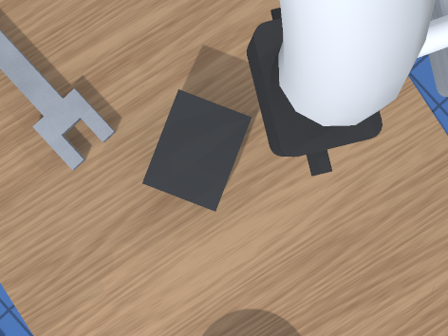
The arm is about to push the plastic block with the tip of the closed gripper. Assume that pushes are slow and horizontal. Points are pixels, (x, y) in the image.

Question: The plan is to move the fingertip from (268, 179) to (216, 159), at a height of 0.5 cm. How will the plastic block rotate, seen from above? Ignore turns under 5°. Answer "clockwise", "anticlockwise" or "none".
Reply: none
